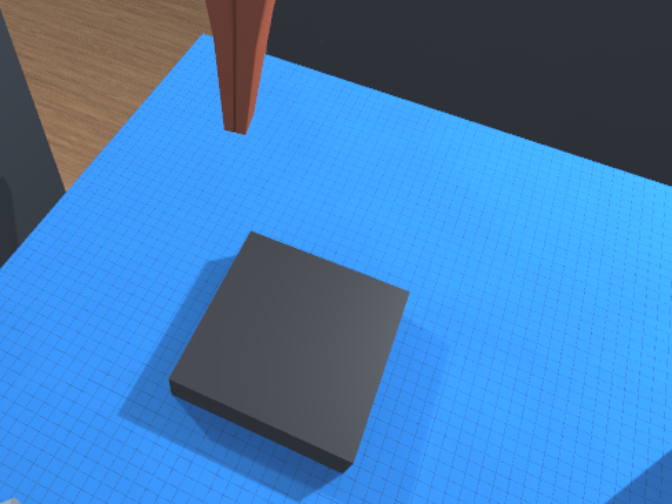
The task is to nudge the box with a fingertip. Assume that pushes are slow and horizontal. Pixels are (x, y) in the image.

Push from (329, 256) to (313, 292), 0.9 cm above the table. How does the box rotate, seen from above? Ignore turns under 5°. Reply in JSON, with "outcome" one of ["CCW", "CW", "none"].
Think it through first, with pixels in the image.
In the image, it goes mostly down.
The center of mass is at (293, 342).
The push's line passes through the center of mass.
Pushing down, through the center of mass, slides it with almost no turn.
Answer: {"outcome": "none"}
